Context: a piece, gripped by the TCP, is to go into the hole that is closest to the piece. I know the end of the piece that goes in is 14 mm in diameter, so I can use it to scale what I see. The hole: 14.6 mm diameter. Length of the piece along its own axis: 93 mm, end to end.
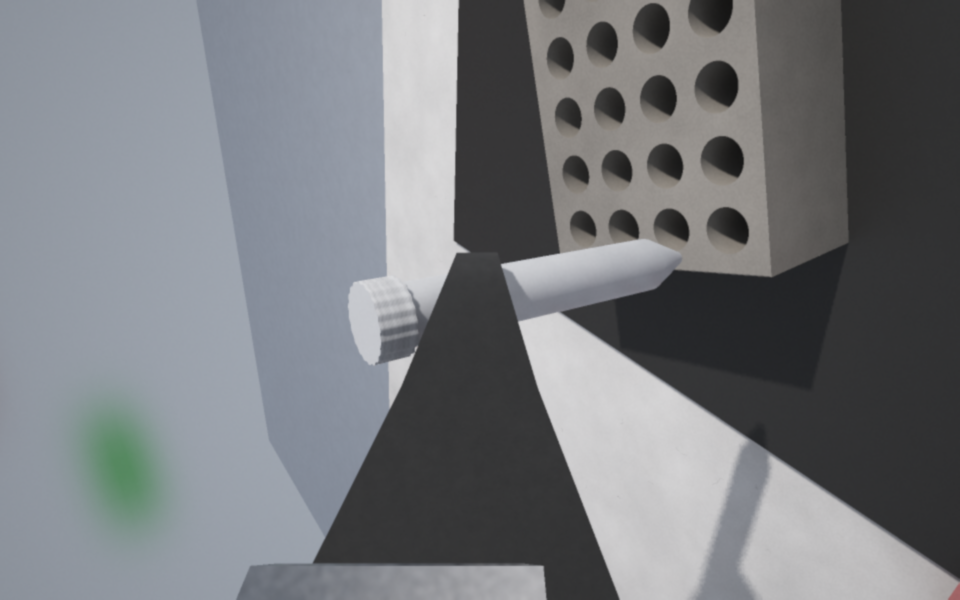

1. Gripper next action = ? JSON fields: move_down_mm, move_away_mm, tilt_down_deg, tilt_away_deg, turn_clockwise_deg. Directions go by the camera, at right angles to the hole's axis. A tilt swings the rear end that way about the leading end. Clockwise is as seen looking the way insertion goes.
{"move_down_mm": -2.5, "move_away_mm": 0.7, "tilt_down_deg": 6, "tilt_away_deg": -1, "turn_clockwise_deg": 0}
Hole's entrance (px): (727, 230)
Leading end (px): (677, 258)
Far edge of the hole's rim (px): (708, 237)
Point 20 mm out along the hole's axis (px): (685, 245)
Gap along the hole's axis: 26 mm
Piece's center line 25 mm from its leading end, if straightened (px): (615, 280)
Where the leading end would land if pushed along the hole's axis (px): (731, 237)
